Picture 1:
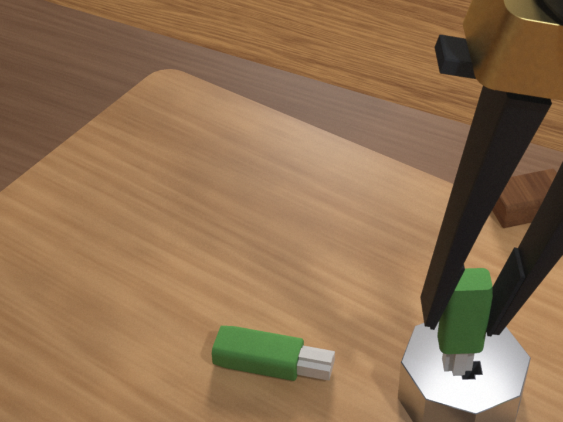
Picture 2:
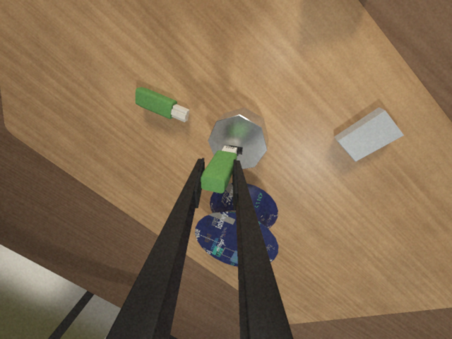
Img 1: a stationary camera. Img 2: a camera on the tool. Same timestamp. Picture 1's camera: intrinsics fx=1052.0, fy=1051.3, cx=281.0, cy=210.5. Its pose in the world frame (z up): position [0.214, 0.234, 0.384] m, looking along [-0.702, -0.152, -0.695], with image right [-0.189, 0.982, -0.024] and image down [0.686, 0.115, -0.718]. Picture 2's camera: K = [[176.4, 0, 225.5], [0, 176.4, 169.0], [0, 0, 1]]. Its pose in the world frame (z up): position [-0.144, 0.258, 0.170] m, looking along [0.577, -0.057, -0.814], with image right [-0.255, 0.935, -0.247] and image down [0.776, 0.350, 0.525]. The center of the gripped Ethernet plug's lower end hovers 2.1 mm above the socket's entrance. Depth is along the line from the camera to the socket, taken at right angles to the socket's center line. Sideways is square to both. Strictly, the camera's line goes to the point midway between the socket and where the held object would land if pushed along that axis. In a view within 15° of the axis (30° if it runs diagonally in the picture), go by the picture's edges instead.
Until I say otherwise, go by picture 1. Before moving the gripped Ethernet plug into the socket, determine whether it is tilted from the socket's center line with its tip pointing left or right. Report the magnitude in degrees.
0°
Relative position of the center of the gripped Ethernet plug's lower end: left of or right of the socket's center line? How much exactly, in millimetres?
4 mm left
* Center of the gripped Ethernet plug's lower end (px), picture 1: (456, 365)
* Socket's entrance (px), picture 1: (466, 368)
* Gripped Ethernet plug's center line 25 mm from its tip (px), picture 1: (462, 327)
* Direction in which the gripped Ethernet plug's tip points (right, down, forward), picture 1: [0.02, 0.72, 0.70]
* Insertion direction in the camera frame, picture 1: [0.02, 0.72, 0.70]
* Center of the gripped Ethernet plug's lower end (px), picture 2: (230, 149)
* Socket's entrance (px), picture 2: (235, 149)
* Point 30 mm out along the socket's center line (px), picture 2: (228, 166)
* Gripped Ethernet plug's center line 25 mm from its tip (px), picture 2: (223, 163)
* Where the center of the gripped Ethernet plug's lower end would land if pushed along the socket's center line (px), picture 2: (231, 148)
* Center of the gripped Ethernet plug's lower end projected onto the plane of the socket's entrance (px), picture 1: (456, 368)
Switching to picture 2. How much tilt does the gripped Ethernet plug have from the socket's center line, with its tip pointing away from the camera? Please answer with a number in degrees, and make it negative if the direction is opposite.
0
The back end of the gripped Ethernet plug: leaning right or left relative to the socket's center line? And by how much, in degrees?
0°
